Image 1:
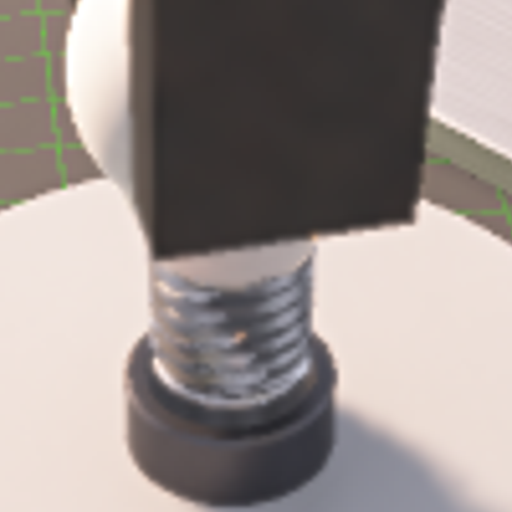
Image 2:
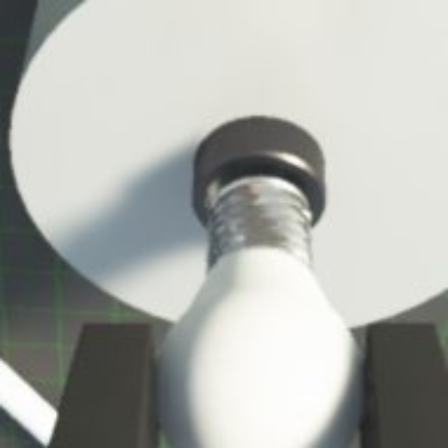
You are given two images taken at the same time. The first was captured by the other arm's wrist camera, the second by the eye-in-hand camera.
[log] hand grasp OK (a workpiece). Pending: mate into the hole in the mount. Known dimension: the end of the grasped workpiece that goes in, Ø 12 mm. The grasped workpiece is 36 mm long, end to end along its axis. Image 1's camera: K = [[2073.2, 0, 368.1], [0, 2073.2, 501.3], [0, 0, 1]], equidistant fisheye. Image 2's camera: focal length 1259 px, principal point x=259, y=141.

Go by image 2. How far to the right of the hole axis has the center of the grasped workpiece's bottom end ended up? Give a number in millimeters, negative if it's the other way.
0.0
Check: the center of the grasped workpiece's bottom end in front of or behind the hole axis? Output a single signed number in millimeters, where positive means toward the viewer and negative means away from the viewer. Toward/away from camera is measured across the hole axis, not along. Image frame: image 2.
-0.1
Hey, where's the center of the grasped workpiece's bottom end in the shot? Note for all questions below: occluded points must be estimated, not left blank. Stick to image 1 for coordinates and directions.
x=231, y=356
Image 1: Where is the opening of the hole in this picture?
x=230, y=368
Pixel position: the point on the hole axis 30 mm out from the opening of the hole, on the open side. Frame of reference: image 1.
x=229, y=22
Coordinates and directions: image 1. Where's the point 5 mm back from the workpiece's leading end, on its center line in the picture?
x=231, y=304
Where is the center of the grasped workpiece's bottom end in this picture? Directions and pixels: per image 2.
x=259, y=210
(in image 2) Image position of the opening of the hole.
x=259, y=203
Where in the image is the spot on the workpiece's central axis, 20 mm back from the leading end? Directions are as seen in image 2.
x=259, y=346
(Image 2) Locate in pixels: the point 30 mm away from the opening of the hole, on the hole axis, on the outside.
x=259, y=416
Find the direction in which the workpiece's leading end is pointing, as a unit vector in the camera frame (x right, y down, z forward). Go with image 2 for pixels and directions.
[0.00, -0.66, 0.75]
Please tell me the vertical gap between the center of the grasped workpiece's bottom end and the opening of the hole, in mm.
1.1
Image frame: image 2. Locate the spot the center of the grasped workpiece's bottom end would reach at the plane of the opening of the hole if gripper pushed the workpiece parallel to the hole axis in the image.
x=259, y=204
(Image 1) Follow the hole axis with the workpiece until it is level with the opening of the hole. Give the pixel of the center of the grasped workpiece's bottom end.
x=231, y=368
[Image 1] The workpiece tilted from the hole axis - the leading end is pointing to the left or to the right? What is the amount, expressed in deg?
0°
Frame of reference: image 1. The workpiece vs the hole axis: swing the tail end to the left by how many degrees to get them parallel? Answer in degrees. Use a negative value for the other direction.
0
